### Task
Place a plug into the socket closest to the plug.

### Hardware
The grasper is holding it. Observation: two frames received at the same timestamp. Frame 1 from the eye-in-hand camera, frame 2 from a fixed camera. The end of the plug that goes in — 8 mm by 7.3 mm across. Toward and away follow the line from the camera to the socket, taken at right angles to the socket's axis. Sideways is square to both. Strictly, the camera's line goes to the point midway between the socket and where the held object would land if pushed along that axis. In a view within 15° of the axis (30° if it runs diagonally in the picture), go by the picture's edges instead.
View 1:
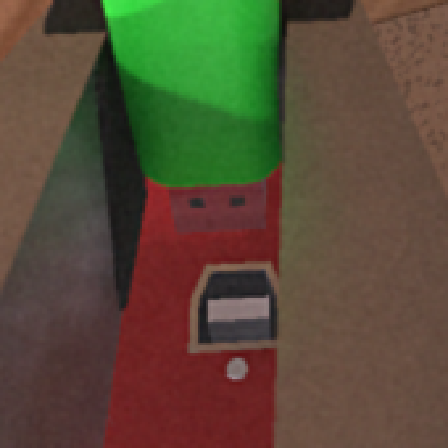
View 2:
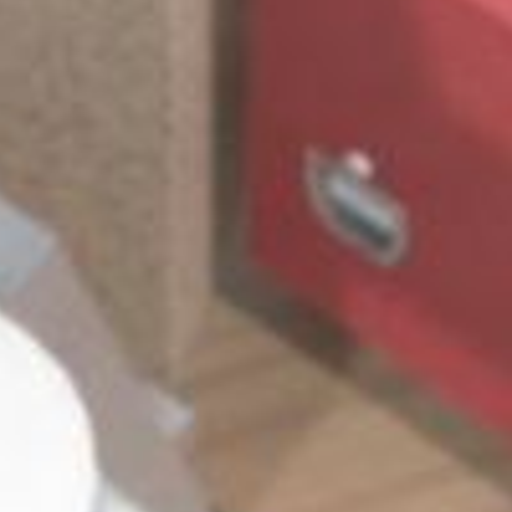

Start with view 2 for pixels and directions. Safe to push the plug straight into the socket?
Yes. It's lined up and straight, so slide it straight in.
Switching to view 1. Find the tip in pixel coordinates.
[222, 194]
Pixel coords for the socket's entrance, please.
[237, 305]
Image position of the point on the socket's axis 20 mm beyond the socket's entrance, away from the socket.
[225, 217]
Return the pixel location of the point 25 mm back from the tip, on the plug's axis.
[201, 40]
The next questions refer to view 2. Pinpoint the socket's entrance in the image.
[355, 210]
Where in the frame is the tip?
[157, 409]
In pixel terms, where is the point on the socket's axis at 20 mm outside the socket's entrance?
[193, 372]
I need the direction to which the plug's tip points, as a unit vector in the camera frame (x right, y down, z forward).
[0.62, -0.57, 0.54]
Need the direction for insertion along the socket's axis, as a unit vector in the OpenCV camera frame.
[0.61, -0.57, 0.54]
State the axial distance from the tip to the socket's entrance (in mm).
24.4 mm
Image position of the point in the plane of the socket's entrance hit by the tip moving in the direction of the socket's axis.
[354, 210]
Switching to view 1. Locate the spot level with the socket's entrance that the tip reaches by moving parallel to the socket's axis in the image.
[238, 305]
